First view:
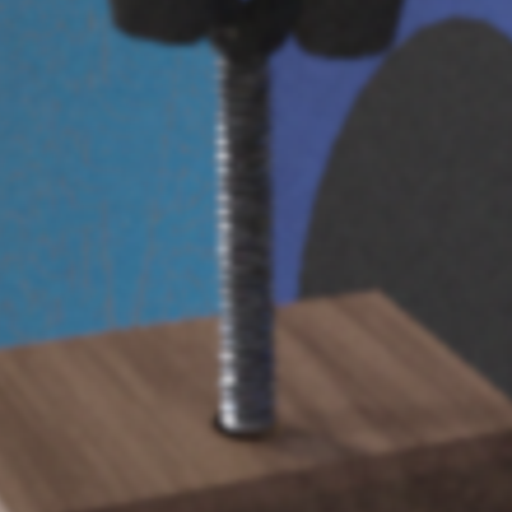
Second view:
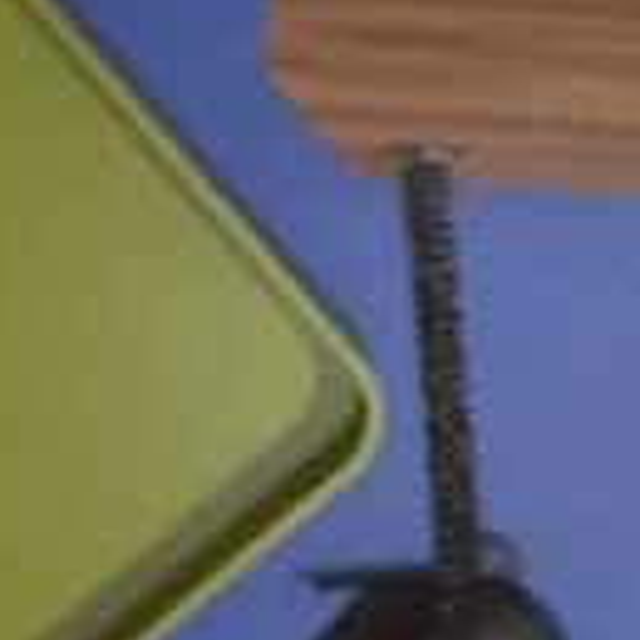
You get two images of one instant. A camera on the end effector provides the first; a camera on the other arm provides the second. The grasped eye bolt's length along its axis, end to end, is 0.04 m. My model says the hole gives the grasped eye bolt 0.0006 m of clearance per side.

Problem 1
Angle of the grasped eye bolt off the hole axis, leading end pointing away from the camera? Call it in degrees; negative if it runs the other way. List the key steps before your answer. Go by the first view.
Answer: If it were straight, the grasped eye bolt would be seen about 61° from end-on
It's seen about 68° from end-on
Its tail end leans 68 - 61 = 7° away from the camera, so its leading end points toward the camera
Final answer: -7

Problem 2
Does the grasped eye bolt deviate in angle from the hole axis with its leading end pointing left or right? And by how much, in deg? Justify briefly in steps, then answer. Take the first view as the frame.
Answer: Leading end at (250, 421)
20 mm back along its center line: (245, 148)
If it were straight, that would be at (274, 160)
The difference has a component of 30.7 px left
At about 15.01 px/mm, that's 30.7 / 15.01 = 2.0 mm
Its tail end leans asin(2.0 / 20) = 6° that way, so its leading end points right
Final answer: right, 6°
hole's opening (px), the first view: (247, 424)
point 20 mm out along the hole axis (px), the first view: (272, 164)
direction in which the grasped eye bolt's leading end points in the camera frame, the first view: [0.02, 0.88, 0.47]
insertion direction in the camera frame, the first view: [-0.07, 0.82, 0.57]
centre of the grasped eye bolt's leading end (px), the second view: (425, 155)
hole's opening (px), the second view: (430, 149)
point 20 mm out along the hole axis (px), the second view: (408, 467)
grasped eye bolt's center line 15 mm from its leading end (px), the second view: (445, 393)
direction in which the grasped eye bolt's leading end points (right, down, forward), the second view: [-0.08, -1.00, -0.01]
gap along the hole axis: 0.4 mm
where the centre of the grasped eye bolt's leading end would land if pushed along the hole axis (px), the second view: (425, 149)
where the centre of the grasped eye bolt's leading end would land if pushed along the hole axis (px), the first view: (249, 426)
